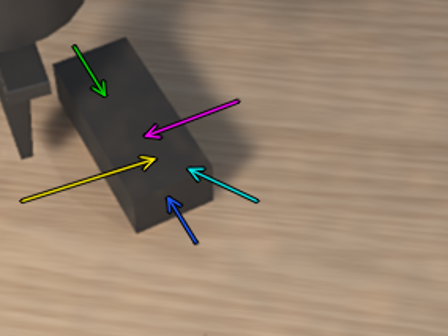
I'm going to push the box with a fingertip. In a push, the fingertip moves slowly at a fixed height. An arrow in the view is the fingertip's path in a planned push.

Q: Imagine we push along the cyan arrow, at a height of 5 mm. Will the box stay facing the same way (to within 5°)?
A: No
